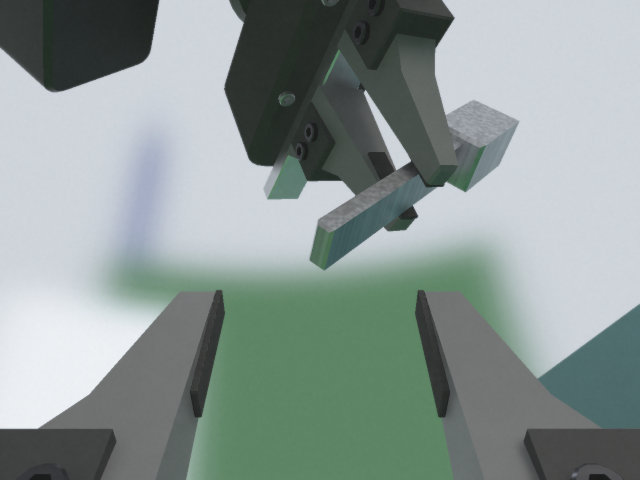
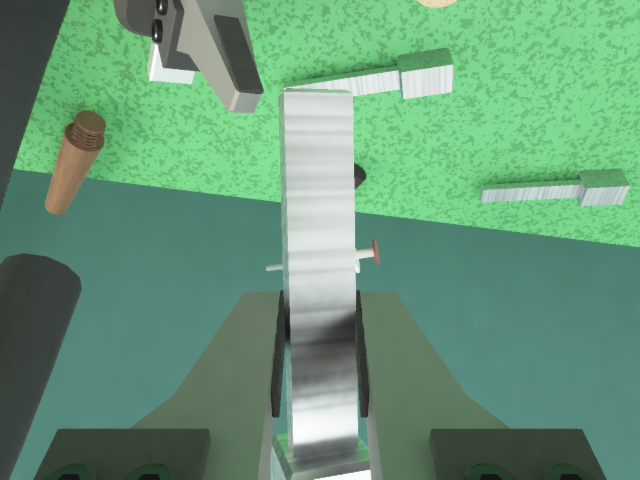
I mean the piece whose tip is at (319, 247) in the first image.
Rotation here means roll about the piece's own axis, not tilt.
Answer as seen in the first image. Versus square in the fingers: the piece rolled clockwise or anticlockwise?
anticlockwise
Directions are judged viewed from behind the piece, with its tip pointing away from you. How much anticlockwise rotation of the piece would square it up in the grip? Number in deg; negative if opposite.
+16
